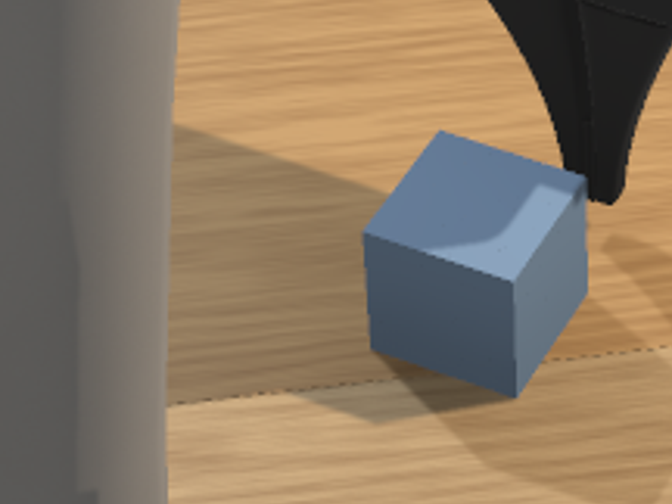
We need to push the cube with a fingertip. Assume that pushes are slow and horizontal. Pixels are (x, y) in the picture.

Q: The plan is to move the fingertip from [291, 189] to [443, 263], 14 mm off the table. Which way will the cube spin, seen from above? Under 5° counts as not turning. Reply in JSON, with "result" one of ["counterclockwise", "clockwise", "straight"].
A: {"result": "straight"}
